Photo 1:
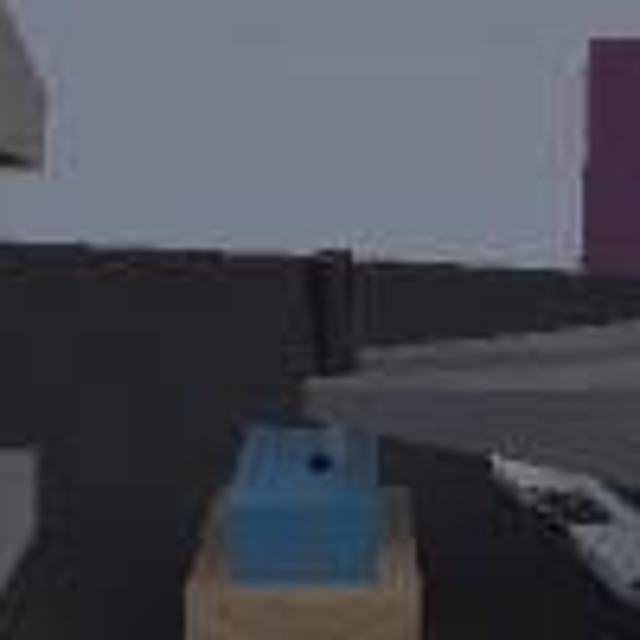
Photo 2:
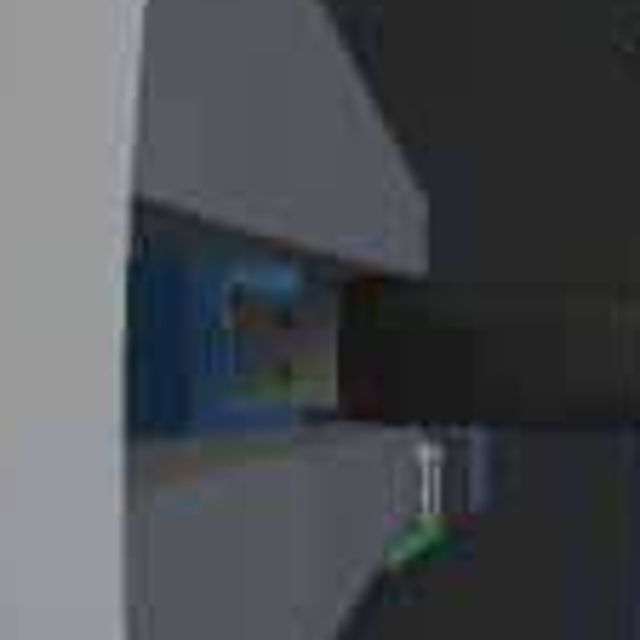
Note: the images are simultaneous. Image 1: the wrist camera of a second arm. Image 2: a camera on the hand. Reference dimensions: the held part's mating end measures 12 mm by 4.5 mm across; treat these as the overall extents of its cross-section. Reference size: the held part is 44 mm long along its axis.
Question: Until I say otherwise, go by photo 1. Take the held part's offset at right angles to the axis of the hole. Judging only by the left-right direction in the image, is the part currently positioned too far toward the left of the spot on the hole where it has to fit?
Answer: No
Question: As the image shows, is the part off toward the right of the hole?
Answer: Yes
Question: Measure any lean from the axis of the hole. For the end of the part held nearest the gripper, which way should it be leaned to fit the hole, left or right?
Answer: right
